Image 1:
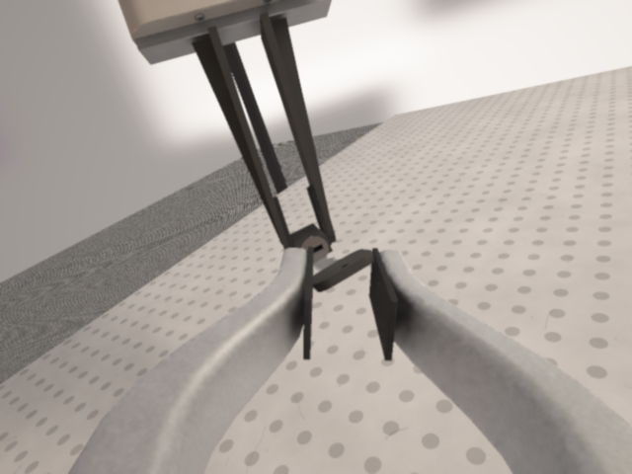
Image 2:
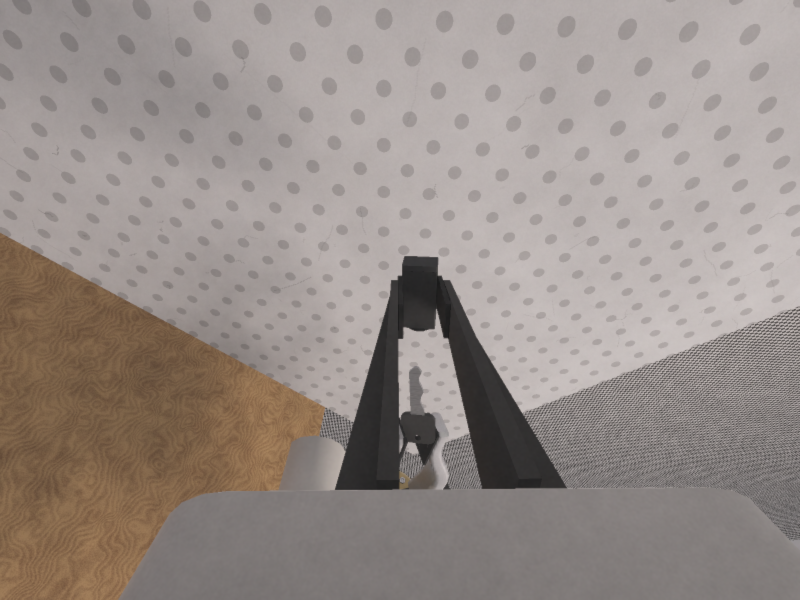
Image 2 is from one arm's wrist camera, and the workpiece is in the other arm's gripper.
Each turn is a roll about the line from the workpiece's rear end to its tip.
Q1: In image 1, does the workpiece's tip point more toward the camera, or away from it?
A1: Away

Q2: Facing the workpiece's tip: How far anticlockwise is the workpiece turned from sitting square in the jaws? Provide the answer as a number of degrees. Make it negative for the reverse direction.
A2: -31

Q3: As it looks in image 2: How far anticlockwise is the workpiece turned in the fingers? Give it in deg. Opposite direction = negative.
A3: -31
